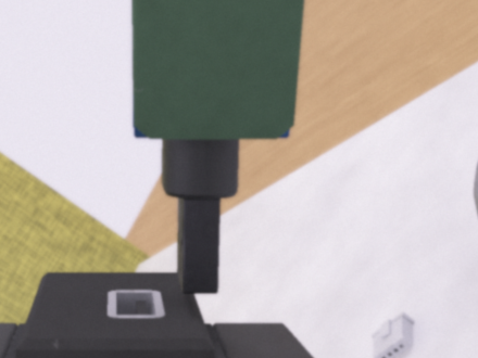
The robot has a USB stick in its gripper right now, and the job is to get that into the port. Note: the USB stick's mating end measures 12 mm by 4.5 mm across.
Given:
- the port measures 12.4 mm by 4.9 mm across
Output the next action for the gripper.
Move the USB stick 7.9 mm left and 0.7 mm closer to the camera. Then push it straight in.
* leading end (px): [196, 283]
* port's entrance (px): [135, 303]
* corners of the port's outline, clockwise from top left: [116, 292], [152, 292], [156, 315], [116, 315]
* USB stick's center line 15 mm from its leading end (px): [198, 167]
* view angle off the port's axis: 76 deg
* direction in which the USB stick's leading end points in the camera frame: [0.00, 0.98, 0.21]
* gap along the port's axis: 2.7 mm
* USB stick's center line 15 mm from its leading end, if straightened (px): [198, 167]
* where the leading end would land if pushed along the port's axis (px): [196, 302]
